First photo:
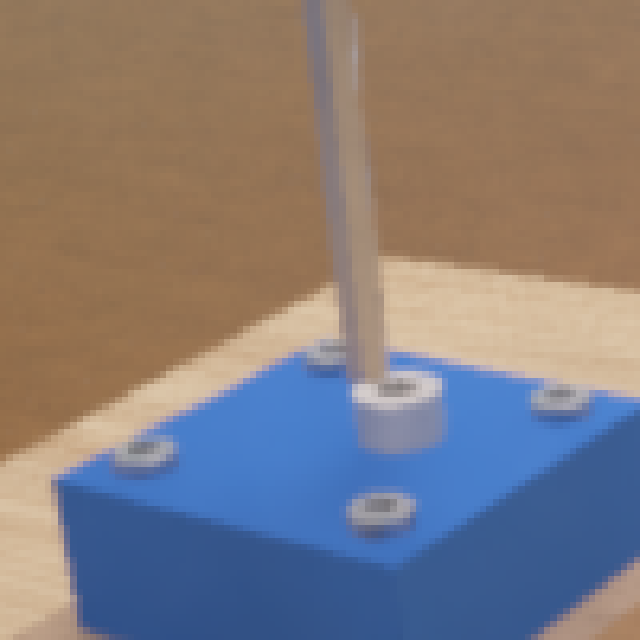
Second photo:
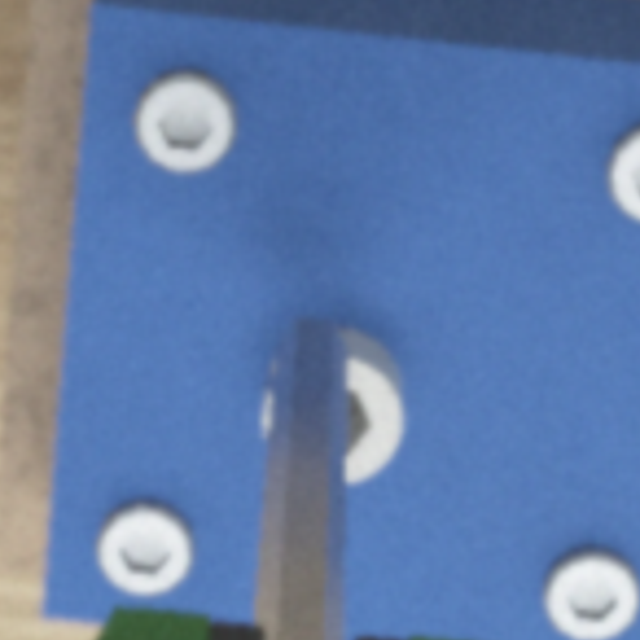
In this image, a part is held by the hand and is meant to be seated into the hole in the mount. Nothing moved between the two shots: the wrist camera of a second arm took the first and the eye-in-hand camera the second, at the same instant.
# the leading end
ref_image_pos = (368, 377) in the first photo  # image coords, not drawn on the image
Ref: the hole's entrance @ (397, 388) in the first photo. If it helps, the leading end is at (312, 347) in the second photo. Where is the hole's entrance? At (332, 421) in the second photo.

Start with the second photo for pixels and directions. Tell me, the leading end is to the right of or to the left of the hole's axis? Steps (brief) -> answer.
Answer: Leading end at (312, 347), hole at (332, 421)
Gap along the axis ≈ 3.2 mm
Pushed straight in, it lands at (313, 325)
Its miss has a component of 23.1 px to the left
Scale that way ≈ 18.84 px/mm
Offset = 23.1 / 18.84 = 1.2 mm
Answer: left
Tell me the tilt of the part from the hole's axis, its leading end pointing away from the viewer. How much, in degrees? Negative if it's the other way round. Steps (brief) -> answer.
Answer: If it were straight, the part would be seen about 21° from end-on
It's seen about 21° from end-on
Its rear end leans 21 - 21 = 0°
Answer: 0
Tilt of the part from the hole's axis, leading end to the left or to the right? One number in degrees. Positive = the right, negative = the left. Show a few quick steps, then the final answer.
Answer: Leading end at (312, 347)
30 mm back along its center line: (299, 598)
If it were straight, that would be at (299, 598)
The difference has a component of 0.0 px to the right
At about 23.04 px/mm, that's 0.0 / 23.04 = 0.0 mm
Its rear end leans asin(0.0 / 30) = 0° that way
Answer: 0
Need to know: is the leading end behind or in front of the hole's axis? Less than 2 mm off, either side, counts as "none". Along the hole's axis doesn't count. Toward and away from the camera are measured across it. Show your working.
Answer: The second photo: leading end at (312, 347), hole at (332, 421)
The first photo: leading end at (368, 377), hole at (397, 388)
Let g be the gap along the axis, d the offset away from the second photo's camera, and s the offset to the right in the second photo
s ≈ -1.2 mm
In the second photo it looks -3.8 mm out along the axis: 0.38 g + 0.92 d + 0.01 s = -3.8
In the first photo it looks 1.1 mm out along the axis: 0.93 g + 0.3 d + 0.22 s = 1.1
Solving: g = 3.2 mm, d = -5.4 mm
Answer: in front
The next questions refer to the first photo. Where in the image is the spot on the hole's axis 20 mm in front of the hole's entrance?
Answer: (372, 154)
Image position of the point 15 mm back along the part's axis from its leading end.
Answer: (349, 198)
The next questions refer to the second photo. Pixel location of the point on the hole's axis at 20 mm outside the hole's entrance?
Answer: (327, 582)
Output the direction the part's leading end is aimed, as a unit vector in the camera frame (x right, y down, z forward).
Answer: [0.02, -0.40, 0.91]
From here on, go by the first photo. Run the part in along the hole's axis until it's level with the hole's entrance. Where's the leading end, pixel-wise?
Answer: (372, 414)
